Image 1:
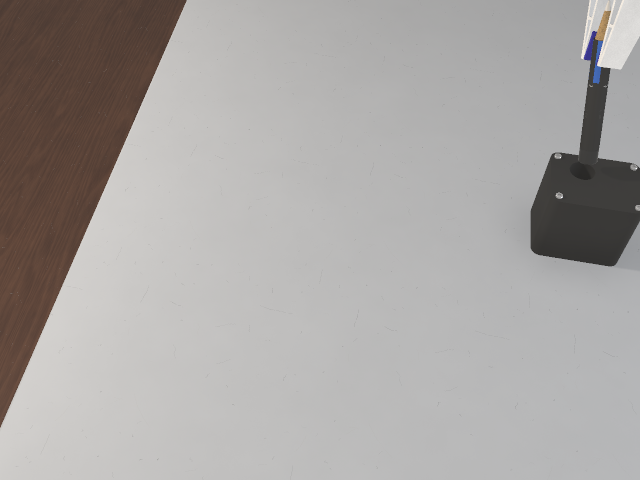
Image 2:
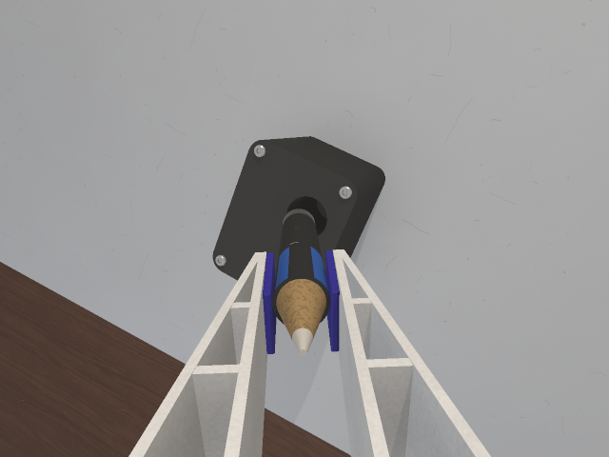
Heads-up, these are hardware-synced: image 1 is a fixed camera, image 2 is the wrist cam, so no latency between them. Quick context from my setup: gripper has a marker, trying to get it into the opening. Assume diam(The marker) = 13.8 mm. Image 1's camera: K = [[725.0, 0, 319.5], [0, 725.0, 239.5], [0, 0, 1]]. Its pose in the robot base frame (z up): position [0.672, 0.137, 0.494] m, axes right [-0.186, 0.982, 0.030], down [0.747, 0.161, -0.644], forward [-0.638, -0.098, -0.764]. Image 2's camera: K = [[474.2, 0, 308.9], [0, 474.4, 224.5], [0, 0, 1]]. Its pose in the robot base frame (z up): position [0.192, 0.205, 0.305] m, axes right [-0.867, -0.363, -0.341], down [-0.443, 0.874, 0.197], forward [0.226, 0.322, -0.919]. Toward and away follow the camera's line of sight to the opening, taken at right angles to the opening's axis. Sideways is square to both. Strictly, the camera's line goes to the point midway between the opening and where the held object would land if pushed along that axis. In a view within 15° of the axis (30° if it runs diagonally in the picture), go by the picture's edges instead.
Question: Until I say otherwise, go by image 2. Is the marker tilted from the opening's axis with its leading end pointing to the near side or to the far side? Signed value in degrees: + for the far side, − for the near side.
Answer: 19

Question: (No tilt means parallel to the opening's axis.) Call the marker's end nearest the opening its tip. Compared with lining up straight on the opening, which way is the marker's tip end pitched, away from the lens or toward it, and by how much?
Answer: Away from the lens, 19°
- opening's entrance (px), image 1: (582, 170)
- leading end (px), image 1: (587, 161)
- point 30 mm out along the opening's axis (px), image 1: (595, 141)
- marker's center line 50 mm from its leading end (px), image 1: (596, 97)
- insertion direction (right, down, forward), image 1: [-0.03, 0.64, 0.76]
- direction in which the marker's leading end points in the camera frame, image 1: [0.05, 0.87, 0.48]
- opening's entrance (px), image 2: (306, 217)
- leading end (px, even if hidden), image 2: (298, 224)
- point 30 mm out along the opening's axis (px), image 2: (279, 232)
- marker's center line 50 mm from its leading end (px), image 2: (299, 255)
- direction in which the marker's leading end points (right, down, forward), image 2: [-0.03, -0.20, 0.98]
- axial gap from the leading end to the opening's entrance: 9.5 mm
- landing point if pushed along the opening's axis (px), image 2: (306, 220)
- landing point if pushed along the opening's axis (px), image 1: (583, 170)
